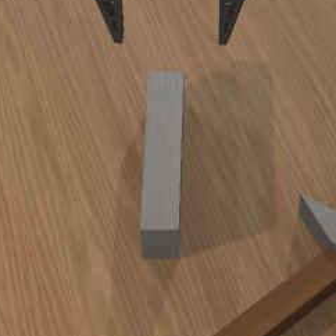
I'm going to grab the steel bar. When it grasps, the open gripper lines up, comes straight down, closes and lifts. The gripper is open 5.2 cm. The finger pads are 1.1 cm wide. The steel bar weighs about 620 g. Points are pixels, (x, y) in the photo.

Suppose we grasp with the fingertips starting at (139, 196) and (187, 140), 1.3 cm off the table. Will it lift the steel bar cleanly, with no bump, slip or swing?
No.
